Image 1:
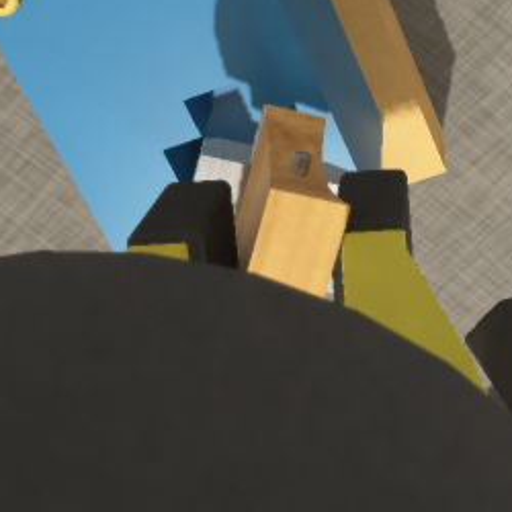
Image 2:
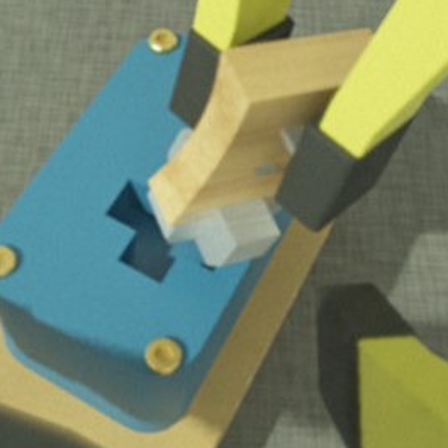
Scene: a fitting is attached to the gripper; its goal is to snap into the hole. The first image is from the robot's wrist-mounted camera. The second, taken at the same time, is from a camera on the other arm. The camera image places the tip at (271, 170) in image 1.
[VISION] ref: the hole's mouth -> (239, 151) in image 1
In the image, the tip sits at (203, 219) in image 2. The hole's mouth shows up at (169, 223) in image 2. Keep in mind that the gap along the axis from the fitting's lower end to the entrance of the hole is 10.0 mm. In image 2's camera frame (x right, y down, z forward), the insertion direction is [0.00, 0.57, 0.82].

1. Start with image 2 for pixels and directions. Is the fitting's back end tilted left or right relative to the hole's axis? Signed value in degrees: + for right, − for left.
14.5
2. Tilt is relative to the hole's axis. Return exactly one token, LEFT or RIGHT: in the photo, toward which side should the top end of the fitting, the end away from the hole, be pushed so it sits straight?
LEFT
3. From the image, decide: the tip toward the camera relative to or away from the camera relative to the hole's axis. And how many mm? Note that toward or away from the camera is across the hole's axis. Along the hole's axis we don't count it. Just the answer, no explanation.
toward, 3.3 mm
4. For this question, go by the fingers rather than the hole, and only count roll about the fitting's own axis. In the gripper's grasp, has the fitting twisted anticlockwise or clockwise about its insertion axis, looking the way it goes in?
Clockwise
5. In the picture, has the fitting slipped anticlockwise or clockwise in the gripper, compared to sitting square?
clockwise
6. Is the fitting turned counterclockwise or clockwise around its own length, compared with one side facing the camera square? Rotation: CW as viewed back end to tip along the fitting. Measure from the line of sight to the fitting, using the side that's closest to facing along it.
clockwise
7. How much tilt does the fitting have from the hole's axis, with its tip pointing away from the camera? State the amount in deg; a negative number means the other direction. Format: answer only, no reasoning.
-3.1
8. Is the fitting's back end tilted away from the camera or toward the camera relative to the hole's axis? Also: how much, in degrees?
away, 3.1°
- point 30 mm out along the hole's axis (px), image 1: (208, 250)
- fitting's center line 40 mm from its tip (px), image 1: (277, 268)
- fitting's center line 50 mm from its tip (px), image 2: (309, 67)
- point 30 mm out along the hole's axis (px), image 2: (177, 146)
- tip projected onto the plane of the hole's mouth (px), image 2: (199, 242)
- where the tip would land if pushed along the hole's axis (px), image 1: (278, 141)
